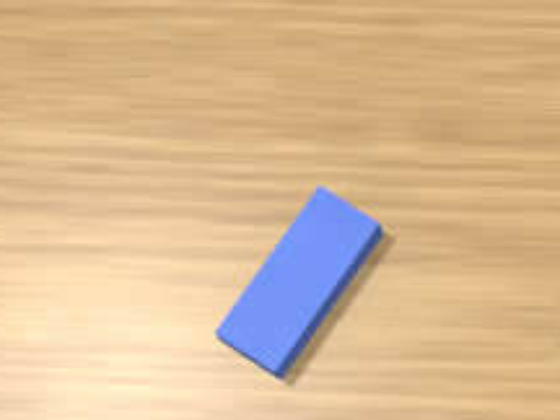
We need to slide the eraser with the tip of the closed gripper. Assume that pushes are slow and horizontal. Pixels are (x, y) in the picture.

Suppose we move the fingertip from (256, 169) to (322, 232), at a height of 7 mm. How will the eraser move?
It slides, and turns clockwise by about 20° (seen from above).
